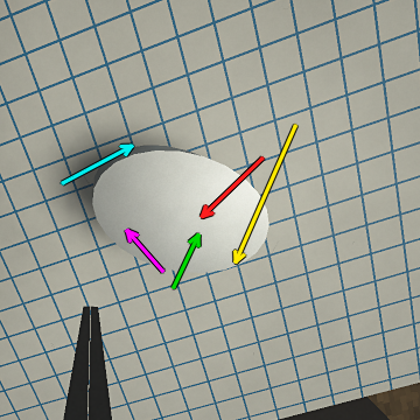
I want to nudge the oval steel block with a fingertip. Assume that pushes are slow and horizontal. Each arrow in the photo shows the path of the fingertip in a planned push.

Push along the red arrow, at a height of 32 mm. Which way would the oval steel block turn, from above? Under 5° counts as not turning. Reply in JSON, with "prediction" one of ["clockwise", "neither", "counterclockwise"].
{"prediction": "clockwise"}
